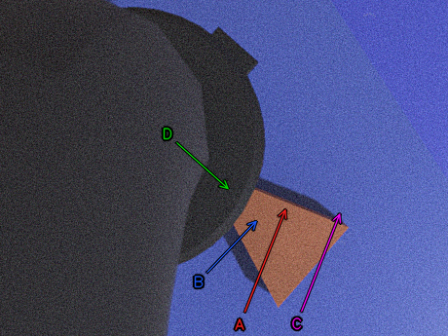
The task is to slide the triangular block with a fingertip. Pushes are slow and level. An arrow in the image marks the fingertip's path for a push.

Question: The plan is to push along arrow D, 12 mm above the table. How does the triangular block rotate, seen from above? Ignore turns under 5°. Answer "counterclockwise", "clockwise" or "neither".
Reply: neither
